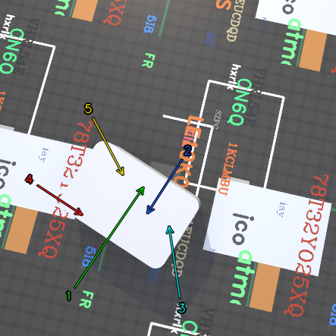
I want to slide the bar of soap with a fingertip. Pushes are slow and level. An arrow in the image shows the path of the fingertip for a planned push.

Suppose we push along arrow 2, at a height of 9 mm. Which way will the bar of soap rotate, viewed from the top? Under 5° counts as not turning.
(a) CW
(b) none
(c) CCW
a
